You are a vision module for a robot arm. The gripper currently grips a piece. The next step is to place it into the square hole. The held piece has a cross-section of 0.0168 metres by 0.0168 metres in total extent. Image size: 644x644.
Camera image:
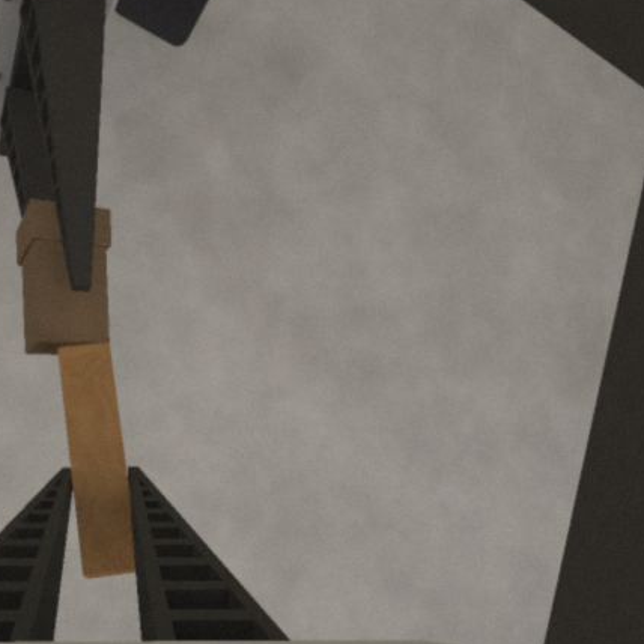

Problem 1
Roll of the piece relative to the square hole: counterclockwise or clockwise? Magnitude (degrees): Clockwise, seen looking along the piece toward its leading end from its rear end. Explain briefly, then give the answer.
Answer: Across its leading end, its midline runs from (62, 355) to (105, 350)
Matched to the square hole, that would run from (63, 352) to (104, 353)
So it's rolled about 19° counterclockwise
Answer: 19° counterclockwise
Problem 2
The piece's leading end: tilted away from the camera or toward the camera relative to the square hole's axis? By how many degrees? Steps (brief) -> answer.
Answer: If it were straight, the piece would be seen about 80° from end-on
It's seen about 67° from end-on
Its rear end leans 80 - 67 = 13° toward the camera, so its leading end points away from the camera
Answer: 13° away
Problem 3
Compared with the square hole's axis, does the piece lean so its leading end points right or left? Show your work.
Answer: Leading end at (84, 353)
50 mm back along its center line: (102, 500)
If it were straight, that would be at (89, 501)
The difference has a component of 11.7 px right
At about 3.06 px/mm, that's 11.7 / 3.06 = 3.8 mm
Its rear end leans asin(3.8 / 50) = 4° that way, so its leading end points left
Answer: Left
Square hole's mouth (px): (65, 349)
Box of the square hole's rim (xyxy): [37, 343, 95, 353]
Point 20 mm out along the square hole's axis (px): (67, 404)
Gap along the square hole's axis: 4.2 mm
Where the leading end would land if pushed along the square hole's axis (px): (83, 340)
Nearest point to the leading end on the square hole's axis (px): (66, 360)
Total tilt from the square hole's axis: 14°
